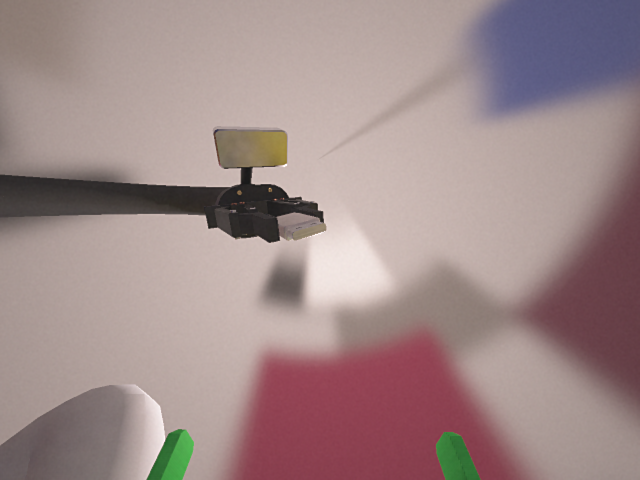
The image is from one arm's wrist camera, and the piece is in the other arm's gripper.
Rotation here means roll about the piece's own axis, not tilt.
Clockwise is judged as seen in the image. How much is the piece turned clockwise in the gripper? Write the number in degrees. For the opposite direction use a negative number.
-6
